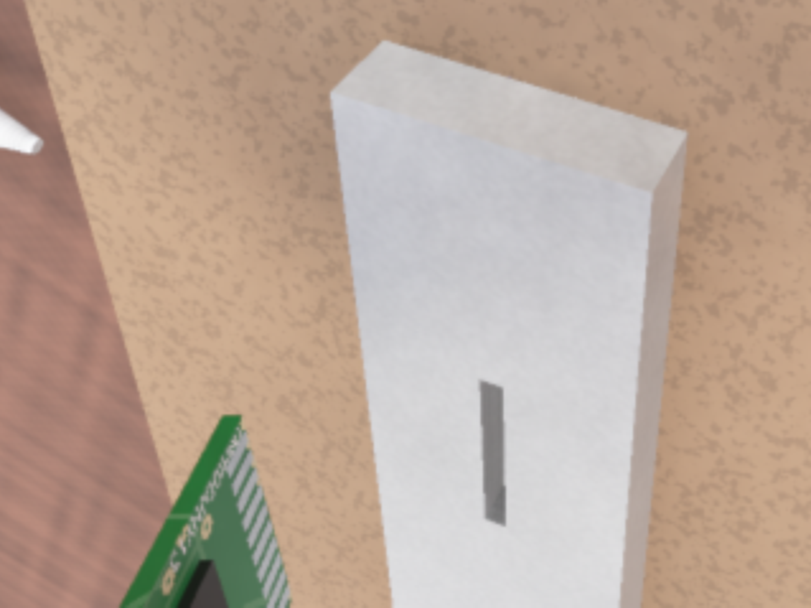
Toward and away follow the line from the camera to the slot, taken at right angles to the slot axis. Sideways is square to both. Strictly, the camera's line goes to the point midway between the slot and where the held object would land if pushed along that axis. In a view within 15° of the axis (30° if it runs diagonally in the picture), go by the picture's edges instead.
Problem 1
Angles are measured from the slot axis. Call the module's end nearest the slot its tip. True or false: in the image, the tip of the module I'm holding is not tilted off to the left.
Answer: False
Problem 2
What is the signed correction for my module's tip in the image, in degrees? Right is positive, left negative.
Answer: 12°
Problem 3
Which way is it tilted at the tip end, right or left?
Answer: left
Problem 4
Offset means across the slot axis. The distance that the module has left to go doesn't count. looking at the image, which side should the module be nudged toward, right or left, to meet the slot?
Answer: right
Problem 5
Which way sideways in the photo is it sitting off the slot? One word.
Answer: left
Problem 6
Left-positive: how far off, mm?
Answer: 15 mm
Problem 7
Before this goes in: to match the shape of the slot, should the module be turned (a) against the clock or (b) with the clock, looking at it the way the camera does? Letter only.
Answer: b
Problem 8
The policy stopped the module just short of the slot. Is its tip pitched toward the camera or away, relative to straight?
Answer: Its tip is pitched away from the camera.
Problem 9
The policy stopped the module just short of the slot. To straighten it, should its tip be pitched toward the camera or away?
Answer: Its tip should be pitched toward the camera.
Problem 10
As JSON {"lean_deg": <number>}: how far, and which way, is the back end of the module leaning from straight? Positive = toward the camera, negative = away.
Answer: {"lean_deg": 14}
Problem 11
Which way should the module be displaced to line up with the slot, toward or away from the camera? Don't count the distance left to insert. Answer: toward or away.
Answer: away
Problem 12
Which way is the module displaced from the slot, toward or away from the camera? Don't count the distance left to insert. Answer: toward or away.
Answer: toward
